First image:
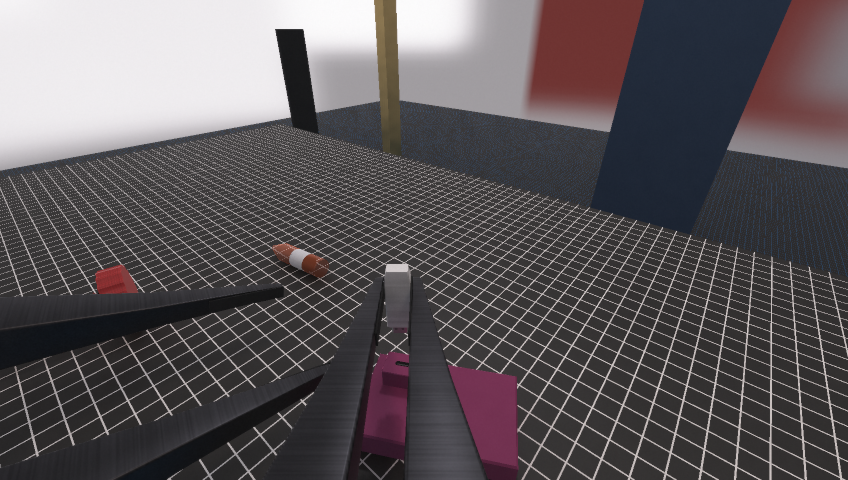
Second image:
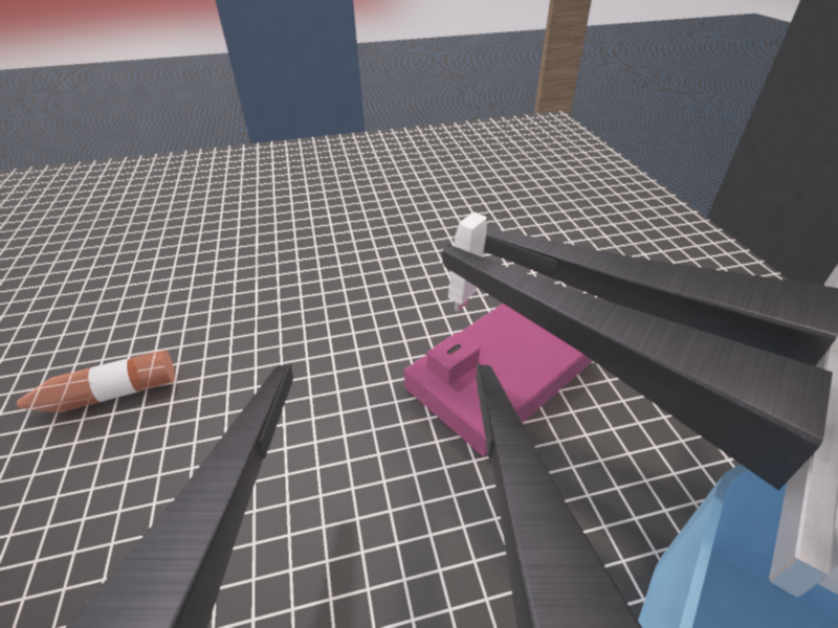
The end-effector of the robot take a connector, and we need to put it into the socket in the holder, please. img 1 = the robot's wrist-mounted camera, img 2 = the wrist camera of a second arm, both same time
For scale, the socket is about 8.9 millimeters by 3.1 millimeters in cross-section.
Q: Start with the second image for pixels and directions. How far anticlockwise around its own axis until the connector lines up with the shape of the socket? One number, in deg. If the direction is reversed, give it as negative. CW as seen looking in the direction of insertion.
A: -11.8
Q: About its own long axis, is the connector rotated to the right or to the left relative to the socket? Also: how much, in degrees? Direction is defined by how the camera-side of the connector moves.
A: 11.8° right
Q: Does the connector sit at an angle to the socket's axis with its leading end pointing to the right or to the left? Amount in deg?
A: 3.5° left
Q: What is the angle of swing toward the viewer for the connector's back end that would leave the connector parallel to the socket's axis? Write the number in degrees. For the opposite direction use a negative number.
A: -1.7
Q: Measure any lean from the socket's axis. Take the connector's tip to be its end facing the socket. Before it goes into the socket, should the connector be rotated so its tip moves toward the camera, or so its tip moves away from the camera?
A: It should be rotated so its tip moves toward the camera.
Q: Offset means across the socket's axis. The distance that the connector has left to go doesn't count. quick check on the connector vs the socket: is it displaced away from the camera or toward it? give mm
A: toward the camera, 2 mm
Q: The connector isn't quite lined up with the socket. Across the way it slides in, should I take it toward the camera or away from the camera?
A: away
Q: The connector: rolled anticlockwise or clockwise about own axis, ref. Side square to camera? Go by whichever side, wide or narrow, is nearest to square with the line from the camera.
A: Clockwise
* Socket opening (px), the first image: [402, 363]
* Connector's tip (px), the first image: [399, 331]
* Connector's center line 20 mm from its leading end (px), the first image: [398, 304]
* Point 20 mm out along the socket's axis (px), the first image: [401, 339]
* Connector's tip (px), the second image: [460, 306]
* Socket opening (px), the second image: [454, 349]
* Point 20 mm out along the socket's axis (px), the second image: [455, 318]
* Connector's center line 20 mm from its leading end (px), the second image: [465, 270]
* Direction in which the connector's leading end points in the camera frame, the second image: [-0.04, 0.72, 0.69]
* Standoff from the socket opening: 29 mm
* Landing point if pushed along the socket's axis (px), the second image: [458, 352]
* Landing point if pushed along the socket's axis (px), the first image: [401, 367]
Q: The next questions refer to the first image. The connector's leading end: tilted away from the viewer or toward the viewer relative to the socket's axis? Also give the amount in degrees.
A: 3.9° away
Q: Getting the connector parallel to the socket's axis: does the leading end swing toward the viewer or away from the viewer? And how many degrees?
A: 3.9° toward
